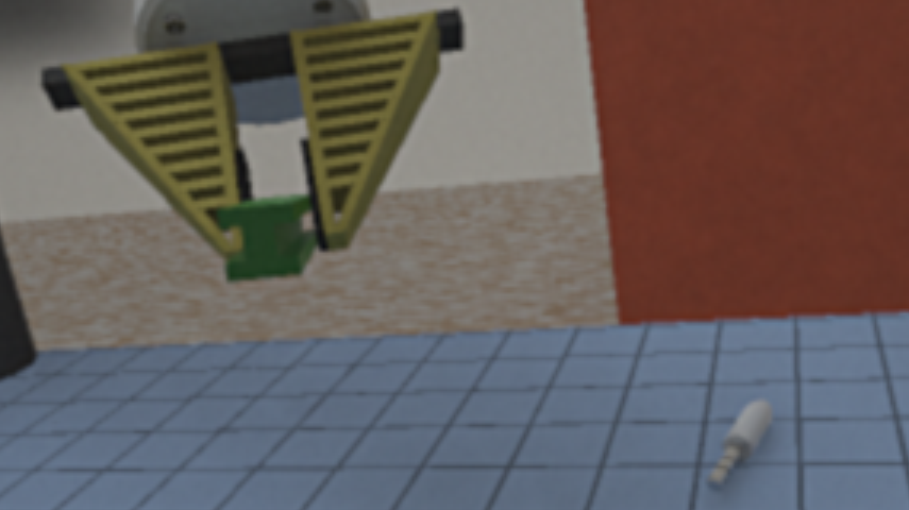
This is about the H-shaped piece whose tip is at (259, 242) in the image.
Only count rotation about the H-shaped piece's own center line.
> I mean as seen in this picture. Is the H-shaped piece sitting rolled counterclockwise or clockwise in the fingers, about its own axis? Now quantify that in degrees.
Clockwise, 4.4 deg
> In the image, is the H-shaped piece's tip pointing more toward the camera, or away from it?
Toward
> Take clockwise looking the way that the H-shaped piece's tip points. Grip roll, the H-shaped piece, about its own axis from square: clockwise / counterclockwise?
Counterclockwise
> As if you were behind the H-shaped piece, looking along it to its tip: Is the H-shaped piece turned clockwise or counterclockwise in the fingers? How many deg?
Counterclockwise, 4.4 deg
